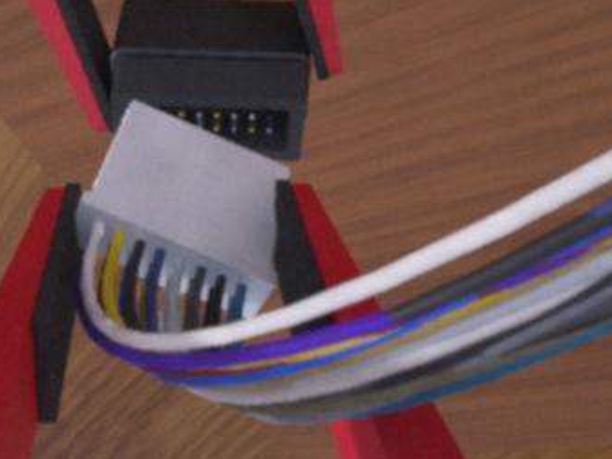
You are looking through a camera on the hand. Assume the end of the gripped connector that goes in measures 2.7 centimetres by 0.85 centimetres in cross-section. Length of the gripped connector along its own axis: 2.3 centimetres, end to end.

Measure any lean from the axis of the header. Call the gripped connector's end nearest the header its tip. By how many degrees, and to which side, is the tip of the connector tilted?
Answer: 10° to the right
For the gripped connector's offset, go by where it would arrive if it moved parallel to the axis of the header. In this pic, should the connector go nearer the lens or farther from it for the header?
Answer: Farther
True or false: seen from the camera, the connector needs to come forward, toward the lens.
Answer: False
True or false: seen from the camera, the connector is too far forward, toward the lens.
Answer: True
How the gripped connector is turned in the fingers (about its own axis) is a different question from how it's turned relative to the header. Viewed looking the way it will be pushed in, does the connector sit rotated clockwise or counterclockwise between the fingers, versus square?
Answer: clockwise
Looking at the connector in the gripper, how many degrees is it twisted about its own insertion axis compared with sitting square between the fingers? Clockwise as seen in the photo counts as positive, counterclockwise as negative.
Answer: 20°
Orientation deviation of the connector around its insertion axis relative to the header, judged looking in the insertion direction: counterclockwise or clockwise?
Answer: clockwise
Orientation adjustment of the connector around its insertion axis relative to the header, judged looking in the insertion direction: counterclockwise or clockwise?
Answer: counterclockwise
